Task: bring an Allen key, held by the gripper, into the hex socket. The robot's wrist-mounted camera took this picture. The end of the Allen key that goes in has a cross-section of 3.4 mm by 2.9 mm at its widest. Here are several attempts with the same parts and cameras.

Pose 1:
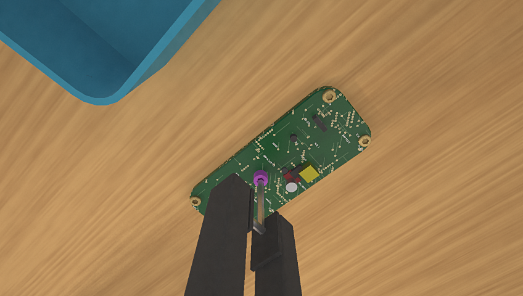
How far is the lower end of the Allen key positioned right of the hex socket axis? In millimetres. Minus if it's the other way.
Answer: 0.0
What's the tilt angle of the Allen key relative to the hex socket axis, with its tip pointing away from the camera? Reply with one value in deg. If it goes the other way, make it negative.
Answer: 0
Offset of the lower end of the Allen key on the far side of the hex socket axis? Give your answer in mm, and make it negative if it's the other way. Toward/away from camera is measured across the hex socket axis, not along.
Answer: 0.0
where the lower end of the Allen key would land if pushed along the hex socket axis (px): (260, 181)

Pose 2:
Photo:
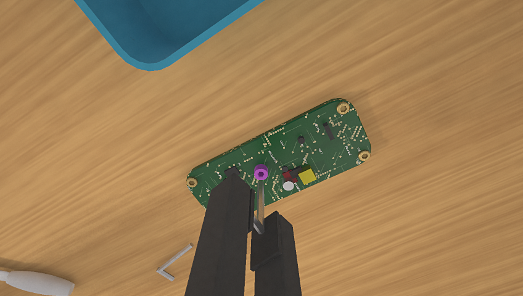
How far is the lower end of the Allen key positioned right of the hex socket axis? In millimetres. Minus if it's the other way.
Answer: -0.1
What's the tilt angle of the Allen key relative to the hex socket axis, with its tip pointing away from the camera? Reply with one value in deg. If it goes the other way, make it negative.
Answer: 0
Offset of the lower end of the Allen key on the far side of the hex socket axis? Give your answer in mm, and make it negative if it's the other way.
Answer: 0.0
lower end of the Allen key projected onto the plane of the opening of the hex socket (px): (260, 174)

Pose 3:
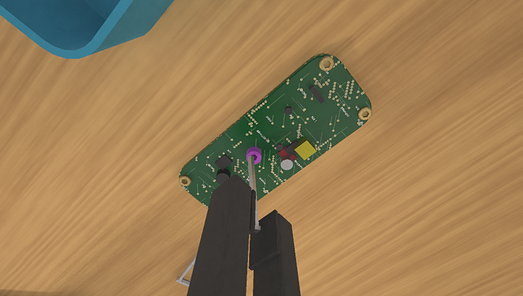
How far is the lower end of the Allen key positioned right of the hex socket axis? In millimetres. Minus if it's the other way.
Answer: -1.5
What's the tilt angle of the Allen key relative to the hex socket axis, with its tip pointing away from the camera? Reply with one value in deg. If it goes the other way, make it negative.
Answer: -30
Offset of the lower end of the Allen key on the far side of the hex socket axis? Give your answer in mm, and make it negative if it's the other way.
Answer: -1.3
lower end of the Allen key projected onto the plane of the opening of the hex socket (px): (250, 155)

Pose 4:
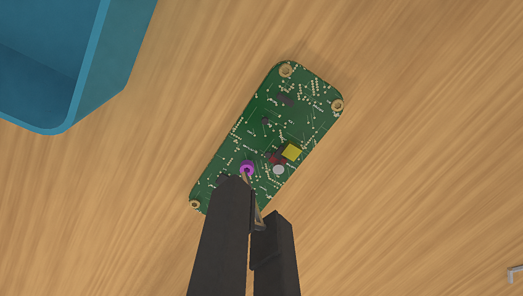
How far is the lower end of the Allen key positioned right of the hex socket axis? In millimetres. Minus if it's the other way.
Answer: -1.3
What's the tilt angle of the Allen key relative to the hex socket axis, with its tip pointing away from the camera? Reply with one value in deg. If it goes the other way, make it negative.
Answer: -7
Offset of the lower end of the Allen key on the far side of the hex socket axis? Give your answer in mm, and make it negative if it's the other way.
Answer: -1.6
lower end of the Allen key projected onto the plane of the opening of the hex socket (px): (244, 167)

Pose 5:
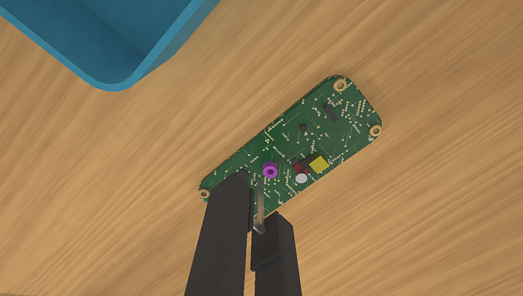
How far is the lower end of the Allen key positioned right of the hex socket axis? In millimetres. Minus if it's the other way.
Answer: -5.1
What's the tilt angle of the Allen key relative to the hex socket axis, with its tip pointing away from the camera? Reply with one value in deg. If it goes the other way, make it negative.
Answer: 0
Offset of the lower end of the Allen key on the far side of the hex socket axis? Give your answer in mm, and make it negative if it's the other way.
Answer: +4.7
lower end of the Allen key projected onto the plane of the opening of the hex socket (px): (260, 180)

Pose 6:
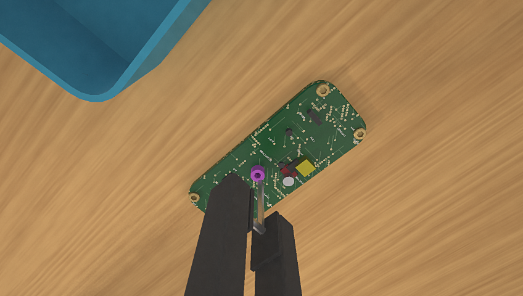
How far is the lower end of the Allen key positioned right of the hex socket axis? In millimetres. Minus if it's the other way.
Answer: +1.6
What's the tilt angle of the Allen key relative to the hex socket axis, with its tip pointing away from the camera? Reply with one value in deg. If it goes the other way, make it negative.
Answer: 0
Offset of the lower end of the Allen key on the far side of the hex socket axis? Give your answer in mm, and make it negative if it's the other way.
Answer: +1.4
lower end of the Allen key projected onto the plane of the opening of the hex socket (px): (260, 178)

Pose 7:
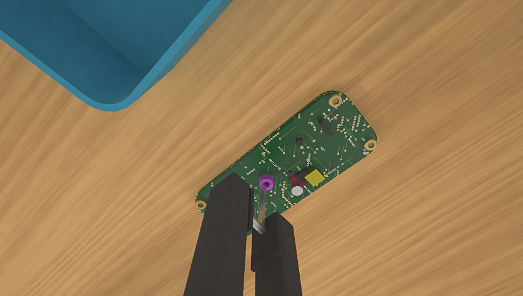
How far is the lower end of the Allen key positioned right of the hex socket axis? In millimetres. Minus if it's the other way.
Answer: -1.5
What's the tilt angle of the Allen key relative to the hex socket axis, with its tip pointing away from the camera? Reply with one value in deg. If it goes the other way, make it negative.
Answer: +6
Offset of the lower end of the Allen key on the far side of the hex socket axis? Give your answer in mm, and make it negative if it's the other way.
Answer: +1.2
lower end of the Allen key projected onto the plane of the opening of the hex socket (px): (263, 186)

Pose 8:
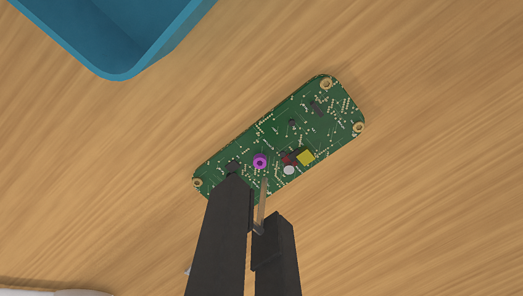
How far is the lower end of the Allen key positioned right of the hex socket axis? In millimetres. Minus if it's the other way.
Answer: +2.6
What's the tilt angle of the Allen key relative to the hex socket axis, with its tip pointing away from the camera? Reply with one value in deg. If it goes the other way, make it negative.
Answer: -4
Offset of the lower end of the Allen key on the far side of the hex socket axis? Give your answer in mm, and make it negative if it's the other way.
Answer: +1.6
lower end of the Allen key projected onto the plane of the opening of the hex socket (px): (264, 165)
